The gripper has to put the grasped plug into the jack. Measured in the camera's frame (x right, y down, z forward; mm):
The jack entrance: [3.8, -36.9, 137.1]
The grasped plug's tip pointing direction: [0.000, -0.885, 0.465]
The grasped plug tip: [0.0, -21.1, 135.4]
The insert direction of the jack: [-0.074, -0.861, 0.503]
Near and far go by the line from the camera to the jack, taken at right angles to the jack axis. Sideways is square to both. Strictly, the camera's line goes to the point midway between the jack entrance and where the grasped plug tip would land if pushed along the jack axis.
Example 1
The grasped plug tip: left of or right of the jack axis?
Left
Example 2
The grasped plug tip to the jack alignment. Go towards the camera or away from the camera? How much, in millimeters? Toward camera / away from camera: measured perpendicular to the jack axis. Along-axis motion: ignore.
Towards, 6.0 mm
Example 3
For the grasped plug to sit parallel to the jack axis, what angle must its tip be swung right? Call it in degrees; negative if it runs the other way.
-4
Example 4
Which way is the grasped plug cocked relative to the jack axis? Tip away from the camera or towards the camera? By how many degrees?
Towards, 2°
